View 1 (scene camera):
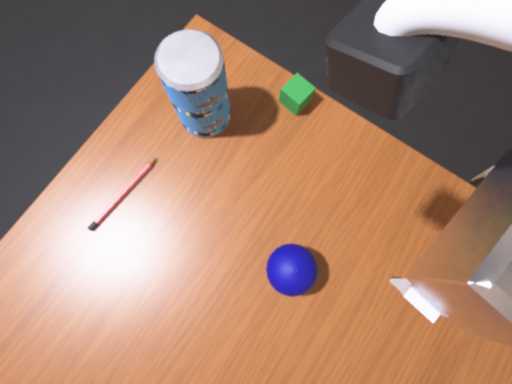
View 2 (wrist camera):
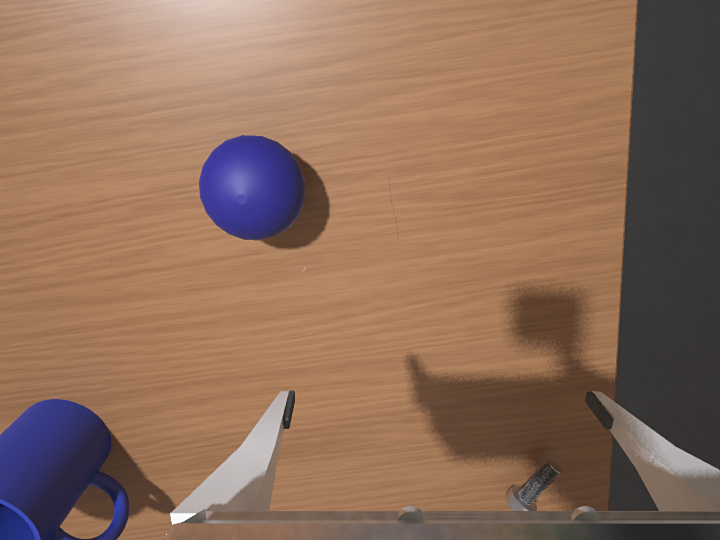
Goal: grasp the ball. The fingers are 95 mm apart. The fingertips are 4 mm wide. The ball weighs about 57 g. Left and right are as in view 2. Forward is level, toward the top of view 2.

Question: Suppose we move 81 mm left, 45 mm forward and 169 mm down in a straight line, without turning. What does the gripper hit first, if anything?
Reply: The ball
